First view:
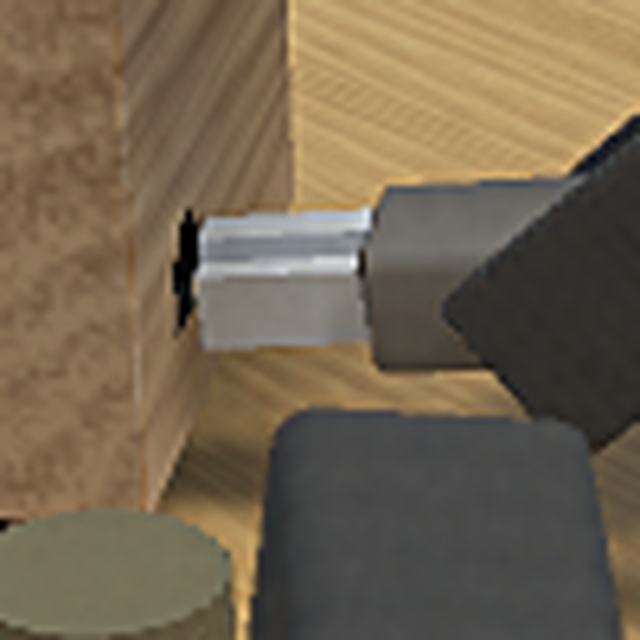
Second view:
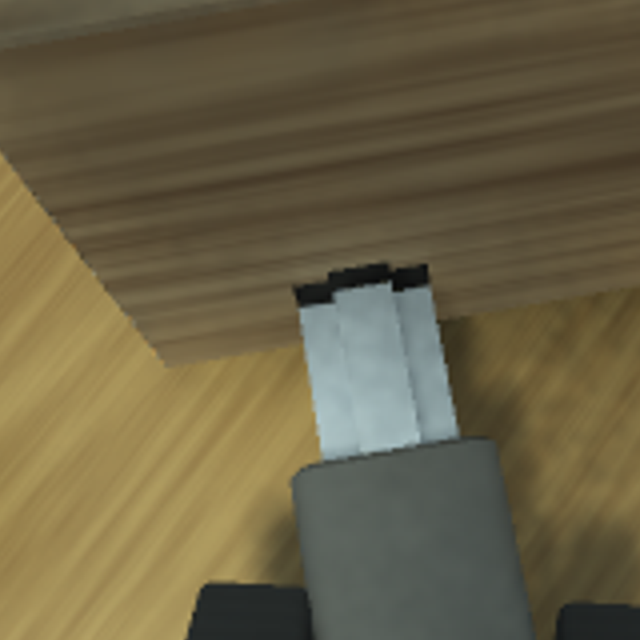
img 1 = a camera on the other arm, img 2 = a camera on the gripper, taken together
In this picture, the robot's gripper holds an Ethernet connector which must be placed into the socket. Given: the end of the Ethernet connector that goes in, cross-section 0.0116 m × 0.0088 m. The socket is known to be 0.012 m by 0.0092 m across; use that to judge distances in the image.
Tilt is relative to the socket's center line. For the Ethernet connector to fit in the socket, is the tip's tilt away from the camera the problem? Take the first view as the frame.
Yes

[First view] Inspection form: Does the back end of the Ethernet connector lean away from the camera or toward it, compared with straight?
The back end leans 2° toward the camera.

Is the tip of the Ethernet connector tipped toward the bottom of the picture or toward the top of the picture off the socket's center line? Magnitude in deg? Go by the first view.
Down, 5°
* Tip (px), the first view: (208, 287)
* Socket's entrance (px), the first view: (188, 276)
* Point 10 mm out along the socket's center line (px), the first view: (302, 280)
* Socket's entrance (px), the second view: (362, 288)
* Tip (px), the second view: (366, 310)
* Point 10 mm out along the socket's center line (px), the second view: (381, 395)
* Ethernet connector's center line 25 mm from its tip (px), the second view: (414, 580)
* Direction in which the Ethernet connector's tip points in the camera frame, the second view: [-0.18, -0.93, 0.31]
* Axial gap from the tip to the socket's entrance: 1.7 mm
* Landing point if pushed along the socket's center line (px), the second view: (363, 291)
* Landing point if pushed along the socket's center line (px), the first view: (189, 286)
